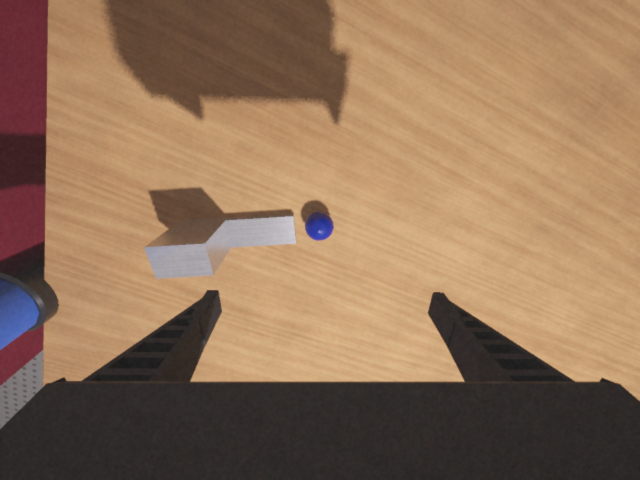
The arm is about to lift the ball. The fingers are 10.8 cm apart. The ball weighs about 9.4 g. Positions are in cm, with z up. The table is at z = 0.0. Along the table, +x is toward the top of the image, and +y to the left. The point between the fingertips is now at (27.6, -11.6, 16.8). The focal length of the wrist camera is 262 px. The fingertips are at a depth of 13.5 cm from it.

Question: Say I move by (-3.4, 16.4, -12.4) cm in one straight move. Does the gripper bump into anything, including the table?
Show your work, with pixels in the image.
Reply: Path of the gripper's tip: (326, 301) to (155, 252)
Height above the table: 16.8 cm to 4.3 cm
After 19.6 cm, a finger hits the stepped solid steel block at (211, 270).
Answer: Yes.
